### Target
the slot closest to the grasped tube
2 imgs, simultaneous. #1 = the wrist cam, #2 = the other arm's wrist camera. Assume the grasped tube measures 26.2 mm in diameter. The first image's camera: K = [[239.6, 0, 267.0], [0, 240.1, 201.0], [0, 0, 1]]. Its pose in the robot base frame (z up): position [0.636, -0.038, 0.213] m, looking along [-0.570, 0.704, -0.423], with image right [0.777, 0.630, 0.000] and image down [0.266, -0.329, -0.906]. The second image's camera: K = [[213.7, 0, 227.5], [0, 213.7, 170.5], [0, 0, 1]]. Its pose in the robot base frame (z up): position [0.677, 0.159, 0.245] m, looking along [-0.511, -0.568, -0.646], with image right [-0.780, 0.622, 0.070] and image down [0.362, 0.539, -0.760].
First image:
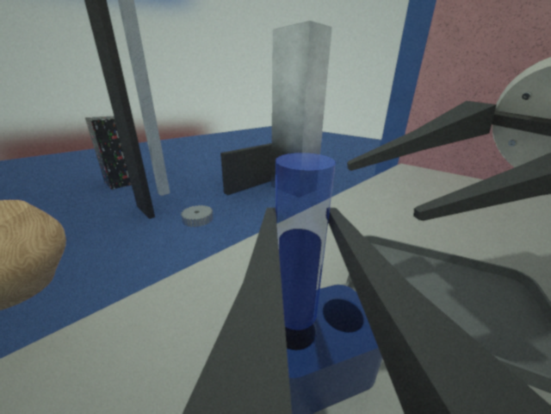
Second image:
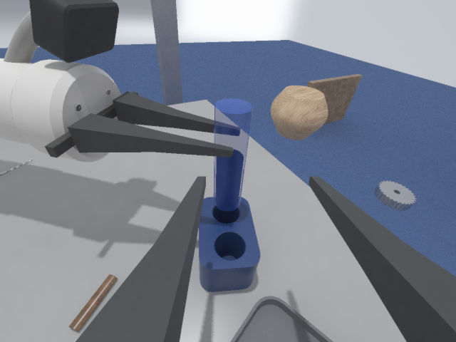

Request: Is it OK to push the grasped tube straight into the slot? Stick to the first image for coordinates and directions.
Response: Yes. It's lined up and straight, so push it straight in.

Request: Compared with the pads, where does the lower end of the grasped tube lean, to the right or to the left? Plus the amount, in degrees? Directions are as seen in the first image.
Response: 0°
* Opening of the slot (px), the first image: (294, 328)
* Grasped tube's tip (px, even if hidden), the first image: (295, 311)
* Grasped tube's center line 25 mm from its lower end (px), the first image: (297, 281)
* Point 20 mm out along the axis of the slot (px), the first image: (295, 306)
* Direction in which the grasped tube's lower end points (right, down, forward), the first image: [0.01, 0.90, 0.44]
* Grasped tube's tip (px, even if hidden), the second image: (226, 201)
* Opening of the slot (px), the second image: (226, 211)
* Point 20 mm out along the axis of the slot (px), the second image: (227, 198)
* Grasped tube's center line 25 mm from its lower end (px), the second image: (228, 182)
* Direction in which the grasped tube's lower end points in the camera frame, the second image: [-0.05, 0.77, 0.64]
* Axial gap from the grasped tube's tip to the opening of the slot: 16.0 mm
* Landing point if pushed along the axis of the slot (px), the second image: (225, 211)
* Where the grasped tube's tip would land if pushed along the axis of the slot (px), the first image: (294, 329)
